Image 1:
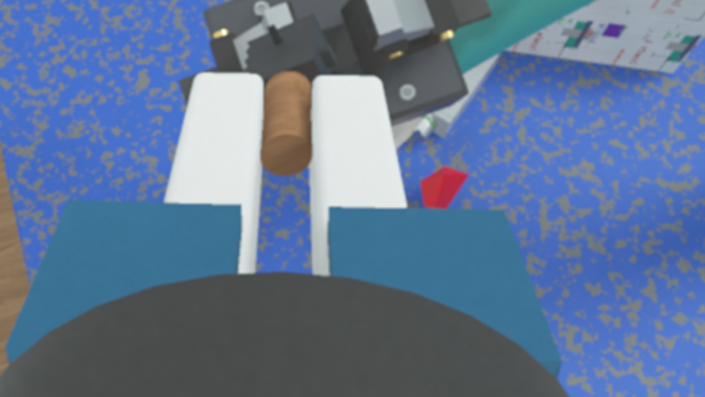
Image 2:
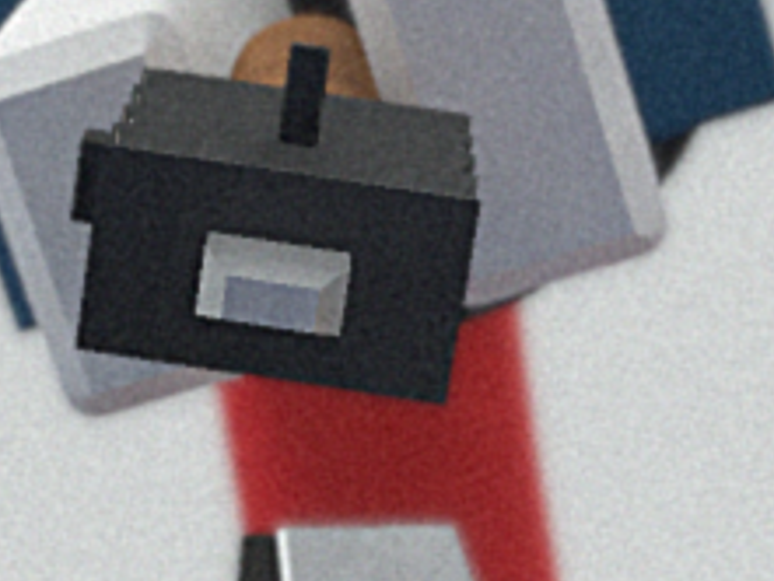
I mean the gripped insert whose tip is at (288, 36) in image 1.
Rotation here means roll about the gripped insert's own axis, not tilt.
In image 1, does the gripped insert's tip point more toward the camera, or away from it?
Away

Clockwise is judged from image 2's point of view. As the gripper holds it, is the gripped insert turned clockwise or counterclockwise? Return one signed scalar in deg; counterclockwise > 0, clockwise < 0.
-26
